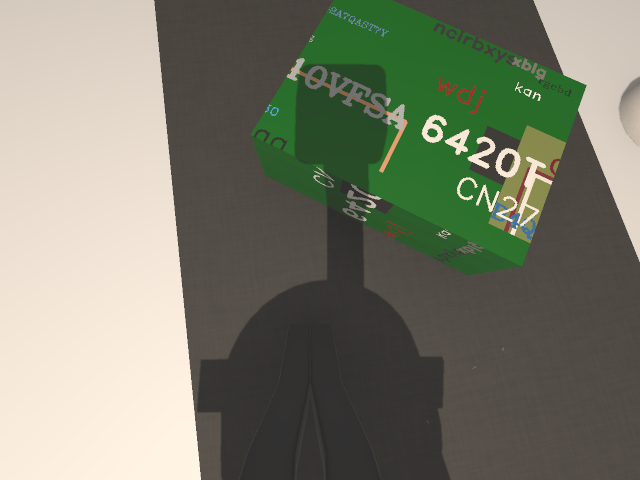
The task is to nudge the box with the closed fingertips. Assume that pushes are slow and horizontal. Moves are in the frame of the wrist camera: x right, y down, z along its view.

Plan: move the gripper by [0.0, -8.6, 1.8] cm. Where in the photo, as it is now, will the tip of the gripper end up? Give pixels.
[312, 147]

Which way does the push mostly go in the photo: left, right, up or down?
up

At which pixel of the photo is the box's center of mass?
[409, 134]

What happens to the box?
It slides, and turns clockwise by about 20° (seen from above).
